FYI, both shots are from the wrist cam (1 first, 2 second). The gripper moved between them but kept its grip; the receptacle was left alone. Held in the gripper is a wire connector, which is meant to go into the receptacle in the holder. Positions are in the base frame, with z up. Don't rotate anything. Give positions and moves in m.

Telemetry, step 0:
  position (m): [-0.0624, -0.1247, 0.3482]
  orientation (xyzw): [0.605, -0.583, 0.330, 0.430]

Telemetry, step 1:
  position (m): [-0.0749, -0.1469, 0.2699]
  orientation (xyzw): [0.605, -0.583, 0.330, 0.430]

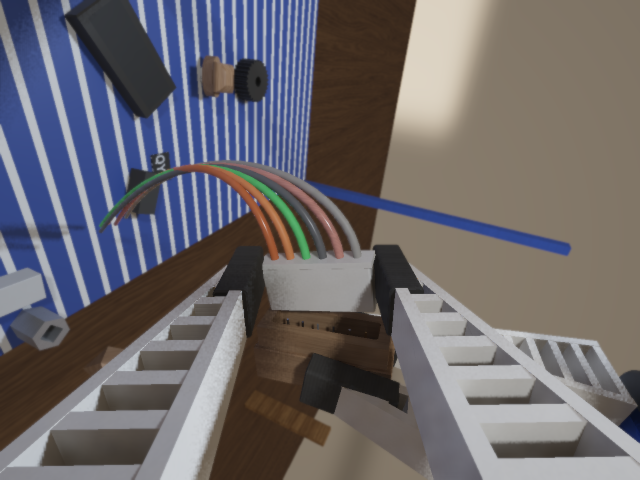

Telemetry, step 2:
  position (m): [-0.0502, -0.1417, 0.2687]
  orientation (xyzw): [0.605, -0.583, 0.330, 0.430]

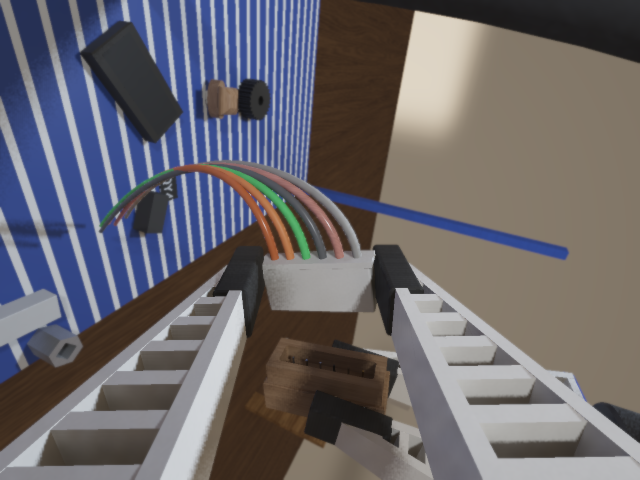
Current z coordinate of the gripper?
0.2687
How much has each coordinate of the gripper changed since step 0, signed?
[0.0122, -0.0170, -0.0795]
